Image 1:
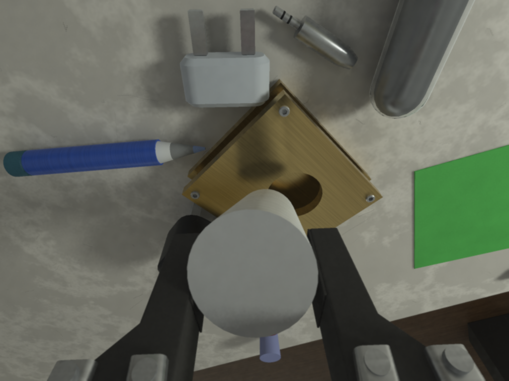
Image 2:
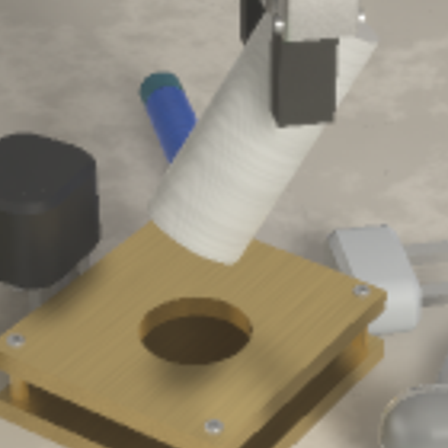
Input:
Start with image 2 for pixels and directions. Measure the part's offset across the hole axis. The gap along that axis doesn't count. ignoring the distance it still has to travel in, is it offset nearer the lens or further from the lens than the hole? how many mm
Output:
further from the lens, 18 mm
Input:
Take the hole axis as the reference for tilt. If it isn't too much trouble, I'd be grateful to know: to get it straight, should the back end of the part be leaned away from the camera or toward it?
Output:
Toward
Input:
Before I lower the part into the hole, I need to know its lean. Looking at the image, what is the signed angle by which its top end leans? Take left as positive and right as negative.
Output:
-31°
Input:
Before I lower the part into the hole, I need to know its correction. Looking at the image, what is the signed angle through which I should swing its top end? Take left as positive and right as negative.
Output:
31°
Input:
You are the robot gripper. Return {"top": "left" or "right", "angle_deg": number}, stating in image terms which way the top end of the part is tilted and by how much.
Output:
{"top": "right", "angle_deg": 31}
